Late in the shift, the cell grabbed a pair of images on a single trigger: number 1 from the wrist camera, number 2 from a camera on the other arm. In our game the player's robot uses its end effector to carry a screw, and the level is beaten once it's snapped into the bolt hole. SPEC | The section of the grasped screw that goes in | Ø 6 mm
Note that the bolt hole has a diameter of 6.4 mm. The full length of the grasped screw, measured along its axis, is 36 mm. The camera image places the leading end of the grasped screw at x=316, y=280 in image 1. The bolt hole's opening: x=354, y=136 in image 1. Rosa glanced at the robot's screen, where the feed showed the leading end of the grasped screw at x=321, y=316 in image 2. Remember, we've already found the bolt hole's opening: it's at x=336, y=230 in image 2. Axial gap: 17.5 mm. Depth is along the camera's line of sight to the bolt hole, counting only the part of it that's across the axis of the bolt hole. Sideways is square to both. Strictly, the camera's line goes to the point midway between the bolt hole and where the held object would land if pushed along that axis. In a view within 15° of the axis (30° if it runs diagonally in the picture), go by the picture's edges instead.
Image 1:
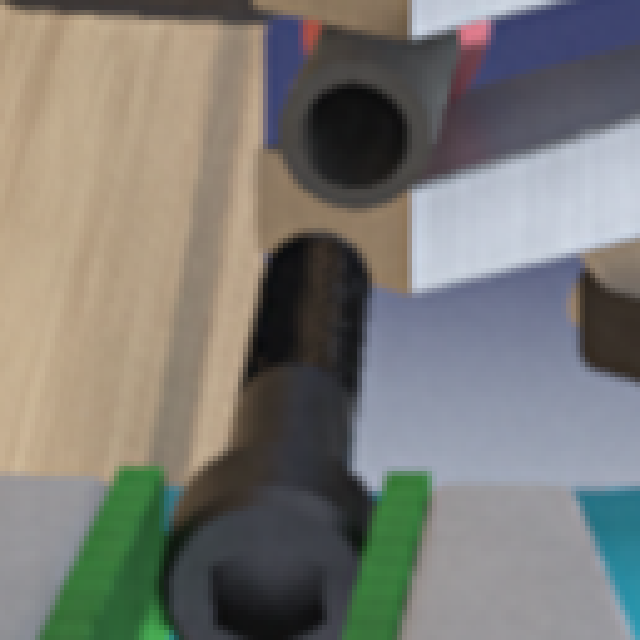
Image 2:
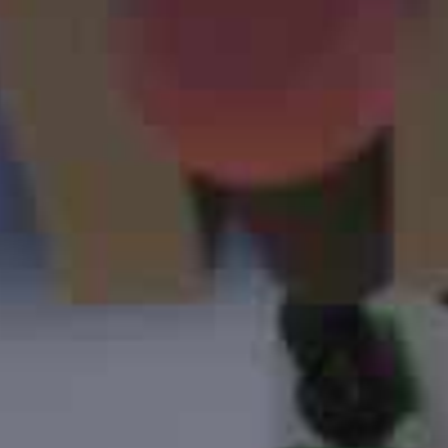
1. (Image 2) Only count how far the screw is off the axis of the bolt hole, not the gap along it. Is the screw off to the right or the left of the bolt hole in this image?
The left

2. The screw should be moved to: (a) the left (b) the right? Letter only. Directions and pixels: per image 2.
b

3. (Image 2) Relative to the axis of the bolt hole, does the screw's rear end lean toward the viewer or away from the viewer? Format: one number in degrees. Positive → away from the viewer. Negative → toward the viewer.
4

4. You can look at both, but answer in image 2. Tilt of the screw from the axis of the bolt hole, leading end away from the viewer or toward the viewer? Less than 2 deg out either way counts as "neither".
Toward

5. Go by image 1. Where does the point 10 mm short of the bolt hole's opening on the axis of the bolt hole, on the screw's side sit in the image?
x=334, y=186

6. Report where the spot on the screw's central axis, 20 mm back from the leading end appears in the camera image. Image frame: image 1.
x=292, y=435

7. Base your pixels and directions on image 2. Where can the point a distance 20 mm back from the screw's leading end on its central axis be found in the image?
x=342, y=368

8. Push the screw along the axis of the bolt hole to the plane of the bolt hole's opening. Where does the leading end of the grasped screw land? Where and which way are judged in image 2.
x=282, y=235

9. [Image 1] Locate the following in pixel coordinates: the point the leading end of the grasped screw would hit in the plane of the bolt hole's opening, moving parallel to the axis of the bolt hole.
x=352, y=185

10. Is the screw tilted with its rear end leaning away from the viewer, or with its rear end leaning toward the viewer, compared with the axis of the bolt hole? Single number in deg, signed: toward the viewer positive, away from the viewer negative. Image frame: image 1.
-1

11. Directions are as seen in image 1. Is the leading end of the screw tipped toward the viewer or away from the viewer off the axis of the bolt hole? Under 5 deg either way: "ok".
ok
